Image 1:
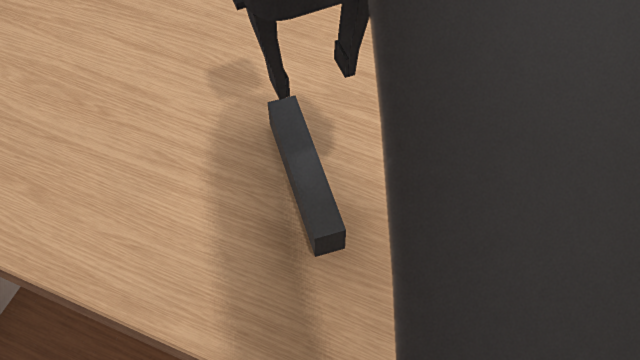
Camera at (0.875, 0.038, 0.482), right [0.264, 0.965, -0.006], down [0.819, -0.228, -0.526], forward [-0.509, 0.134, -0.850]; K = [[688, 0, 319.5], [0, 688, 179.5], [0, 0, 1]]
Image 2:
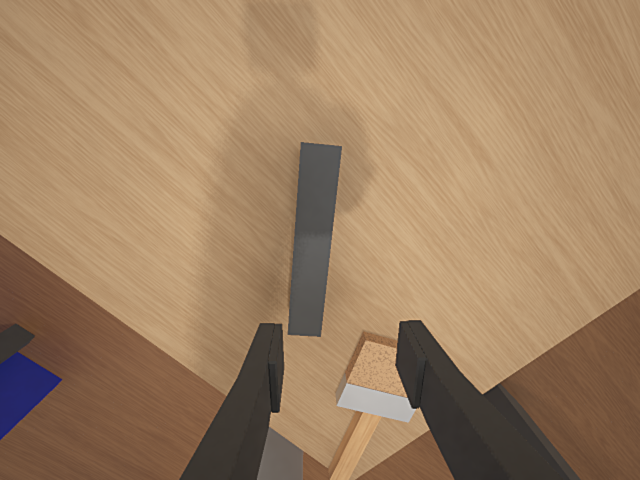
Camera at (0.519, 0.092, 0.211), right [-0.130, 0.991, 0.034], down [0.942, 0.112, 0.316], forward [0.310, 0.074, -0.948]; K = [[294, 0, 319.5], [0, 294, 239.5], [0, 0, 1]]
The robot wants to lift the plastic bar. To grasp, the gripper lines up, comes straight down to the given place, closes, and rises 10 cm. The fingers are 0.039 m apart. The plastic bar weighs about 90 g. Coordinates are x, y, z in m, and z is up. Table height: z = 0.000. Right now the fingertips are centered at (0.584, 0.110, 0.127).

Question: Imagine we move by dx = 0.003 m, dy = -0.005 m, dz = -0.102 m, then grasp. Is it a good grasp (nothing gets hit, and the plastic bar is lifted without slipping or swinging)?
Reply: Yes.

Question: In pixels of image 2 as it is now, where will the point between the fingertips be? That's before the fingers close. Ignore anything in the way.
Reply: (317, 248)

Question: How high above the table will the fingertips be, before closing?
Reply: 0.025 m
